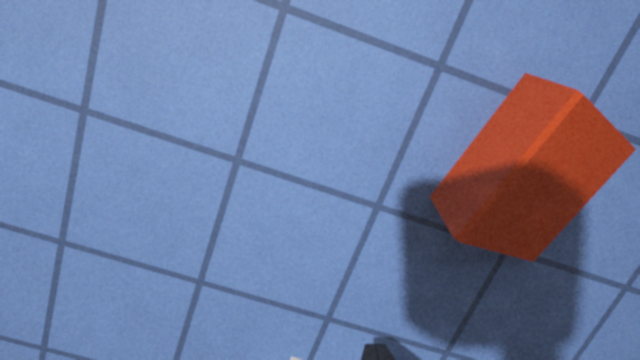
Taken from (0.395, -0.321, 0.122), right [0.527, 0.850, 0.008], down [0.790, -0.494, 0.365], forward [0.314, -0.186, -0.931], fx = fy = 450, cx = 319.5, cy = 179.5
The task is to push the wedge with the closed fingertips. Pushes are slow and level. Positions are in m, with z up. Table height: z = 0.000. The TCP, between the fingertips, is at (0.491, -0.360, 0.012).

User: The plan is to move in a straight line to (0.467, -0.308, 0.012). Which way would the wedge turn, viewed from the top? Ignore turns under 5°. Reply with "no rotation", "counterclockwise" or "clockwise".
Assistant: no rotation
